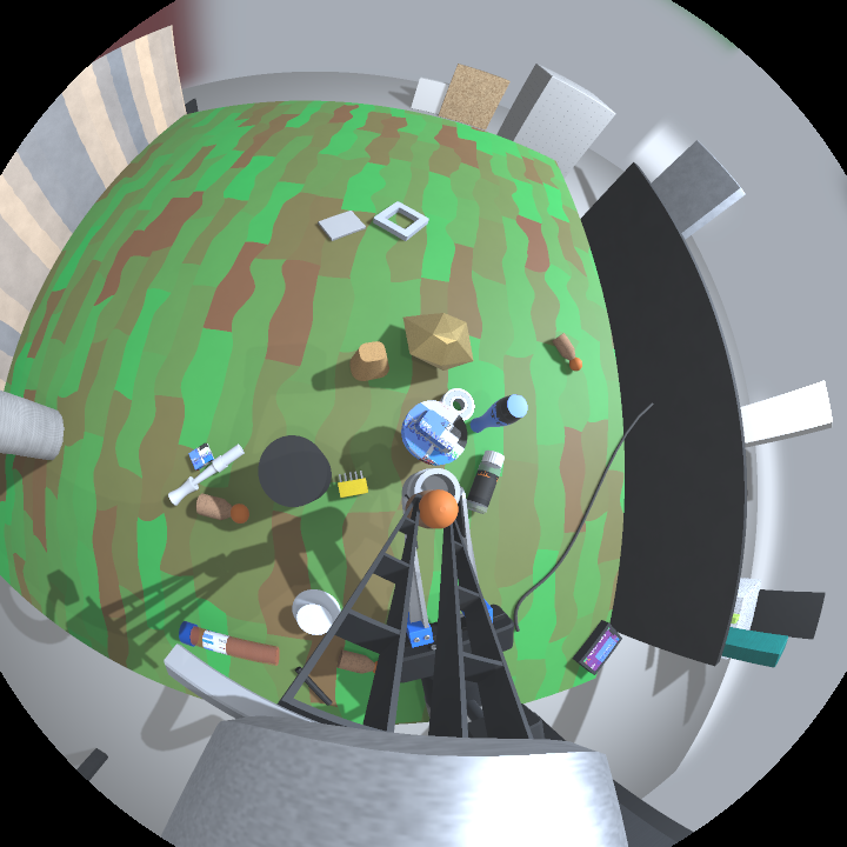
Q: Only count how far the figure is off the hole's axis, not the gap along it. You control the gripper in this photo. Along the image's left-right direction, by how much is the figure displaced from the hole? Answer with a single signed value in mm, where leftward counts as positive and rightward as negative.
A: +11 mm
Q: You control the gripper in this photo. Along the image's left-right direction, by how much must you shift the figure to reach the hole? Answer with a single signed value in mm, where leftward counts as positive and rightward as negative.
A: -11 mm
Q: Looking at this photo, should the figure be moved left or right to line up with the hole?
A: It should be moved right.
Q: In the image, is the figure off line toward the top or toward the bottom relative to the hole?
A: Toward the bottom
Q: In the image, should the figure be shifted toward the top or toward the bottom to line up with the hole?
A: Toward the top
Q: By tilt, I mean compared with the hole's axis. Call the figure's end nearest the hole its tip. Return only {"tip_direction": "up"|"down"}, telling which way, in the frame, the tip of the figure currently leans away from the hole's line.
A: {"tip_direction": "down"}
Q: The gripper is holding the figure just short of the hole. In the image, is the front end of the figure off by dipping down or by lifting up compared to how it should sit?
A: down
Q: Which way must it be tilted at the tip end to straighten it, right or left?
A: left
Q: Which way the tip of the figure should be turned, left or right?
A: It should be turned to the left.
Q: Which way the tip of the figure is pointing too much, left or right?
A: It points too much to the right.
